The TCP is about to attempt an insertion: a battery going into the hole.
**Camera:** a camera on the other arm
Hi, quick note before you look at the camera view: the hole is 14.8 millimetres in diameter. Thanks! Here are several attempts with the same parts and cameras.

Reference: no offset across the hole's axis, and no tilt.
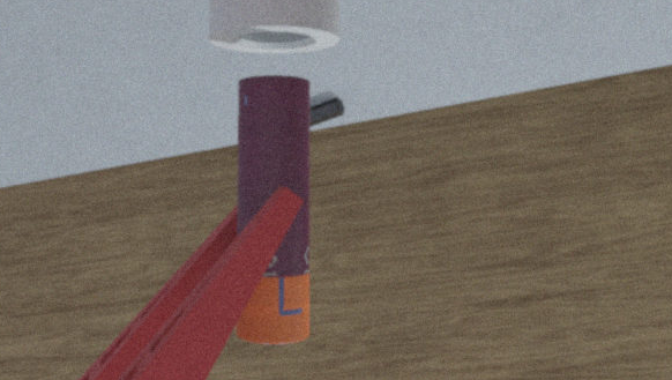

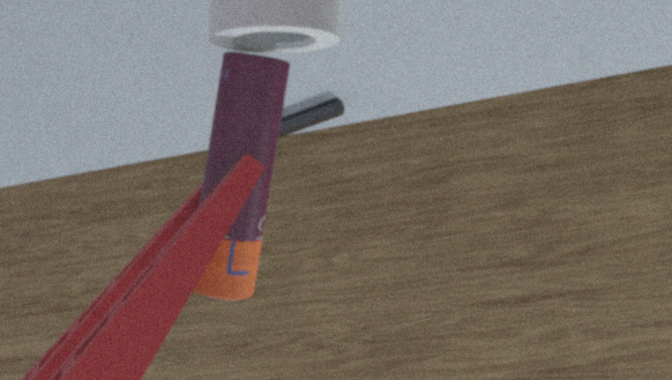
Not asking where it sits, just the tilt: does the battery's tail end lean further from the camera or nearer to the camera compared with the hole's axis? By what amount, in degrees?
6° further
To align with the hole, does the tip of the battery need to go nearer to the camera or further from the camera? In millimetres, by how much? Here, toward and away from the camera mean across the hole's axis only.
6.1 mm nearer
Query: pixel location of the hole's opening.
[274, 41]
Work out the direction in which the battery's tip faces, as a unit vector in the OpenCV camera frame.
[0.16, -0.99, -0.02]

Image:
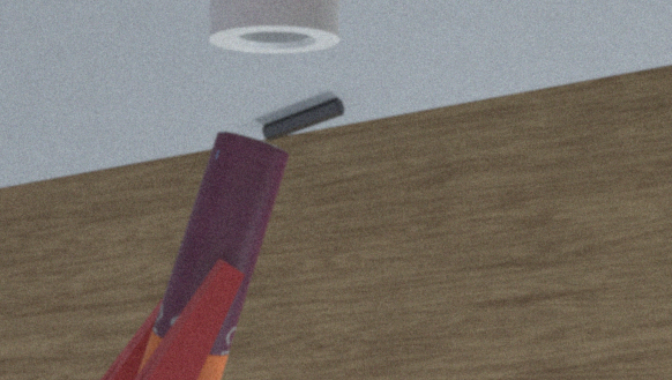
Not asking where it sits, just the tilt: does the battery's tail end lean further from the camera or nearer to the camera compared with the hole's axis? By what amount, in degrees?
5° nearer
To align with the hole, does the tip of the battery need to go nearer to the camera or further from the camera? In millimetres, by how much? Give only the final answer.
5.8 mm further
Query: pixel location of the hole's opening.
[274, 41]
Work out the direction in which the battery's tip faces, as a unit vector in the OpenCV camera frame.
[0.30, -0.94, 0.16]

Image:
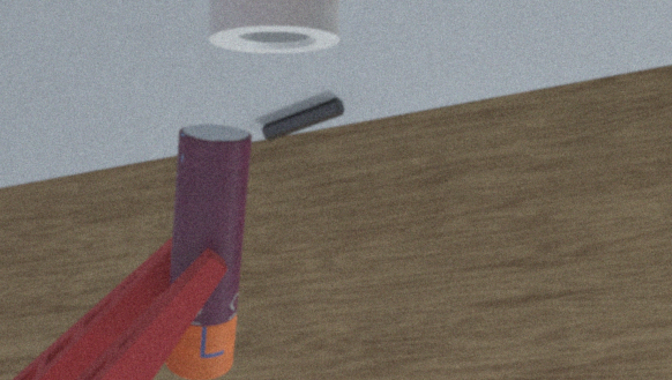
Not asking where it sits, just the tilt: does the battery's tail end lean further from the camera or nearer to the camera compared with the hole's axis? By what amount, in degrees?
17° further
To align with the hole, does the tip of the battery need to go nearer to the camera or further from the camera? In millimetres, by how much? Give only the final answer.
2.1 mm further
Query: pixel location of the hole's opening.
[274, 41]
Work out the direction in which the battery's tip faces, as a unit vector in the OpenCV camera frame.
[0.09, -0.97, -0.21]

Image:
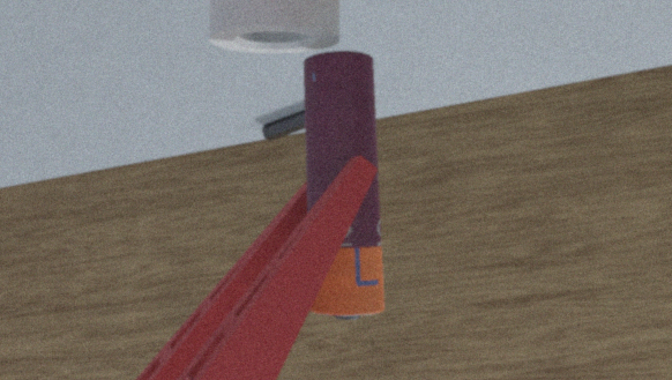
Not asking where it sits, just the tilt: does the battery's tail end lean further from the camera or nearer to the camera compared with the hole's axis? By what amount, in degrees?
5° nearer
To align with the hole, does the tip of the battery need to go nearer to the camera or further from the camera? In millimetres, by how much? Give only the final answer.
3.5 mm nearer
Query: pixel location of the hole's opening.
[274, 41]
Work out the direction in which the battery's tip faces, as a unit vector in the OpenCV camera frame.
[-0.02, -0.99, 0.16]

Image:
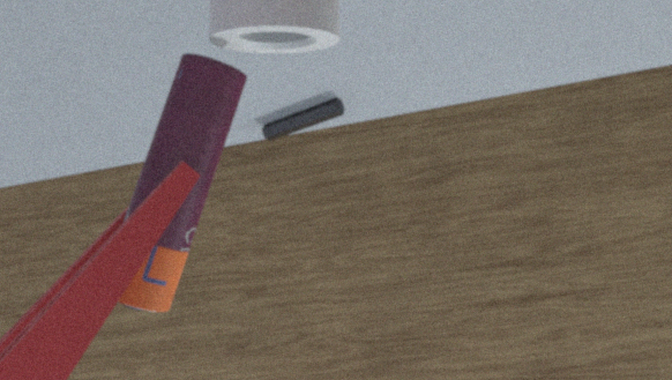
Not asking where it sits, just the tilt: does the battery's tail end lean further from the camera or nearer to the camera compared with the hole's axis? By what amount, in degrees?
2° nearer
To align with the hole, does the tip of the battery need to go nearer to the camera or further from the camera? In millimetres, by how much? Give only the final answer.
4.9 mm nearer
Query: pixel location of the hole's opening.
[274, 41]
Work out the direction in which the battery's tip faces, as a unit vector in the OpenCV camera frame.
[0.31, -0.94, 0.12]

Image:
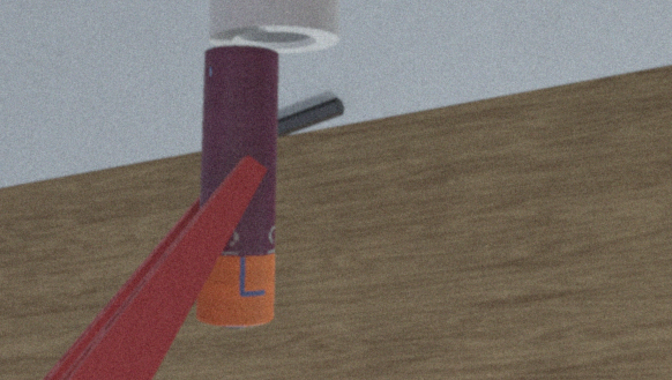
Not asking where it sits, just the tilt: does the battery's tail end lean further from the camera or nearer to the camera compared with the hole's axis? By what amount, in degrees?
0°
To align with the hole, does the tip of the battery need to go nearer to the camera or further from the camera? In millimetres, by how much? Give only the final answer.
5.7 mm further
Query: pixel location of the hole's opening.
[274, 41]
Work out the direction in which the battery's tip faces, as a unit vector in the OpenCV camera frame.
[0.02, -1.00, 0.09]

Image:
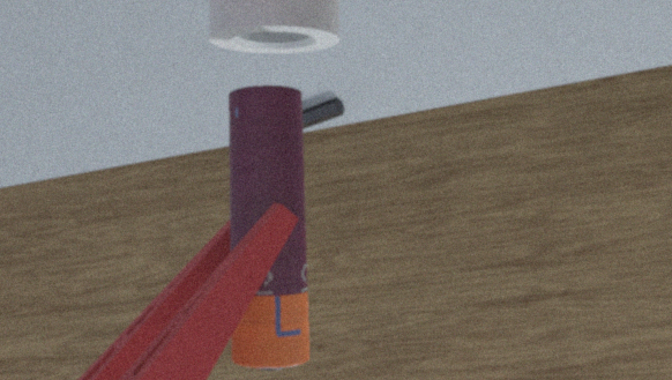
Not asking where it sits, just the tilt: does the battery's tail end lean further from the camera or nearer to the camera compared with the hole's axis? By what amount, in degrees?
4° nearer
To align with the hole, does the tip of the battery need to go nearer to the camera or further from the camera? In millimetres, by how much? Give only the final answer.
3.2 mm further
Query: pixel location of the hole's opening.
[274, 41]
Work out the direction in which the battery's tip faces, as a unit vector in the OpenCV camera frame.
[-0.02, -0.99, 0.15]
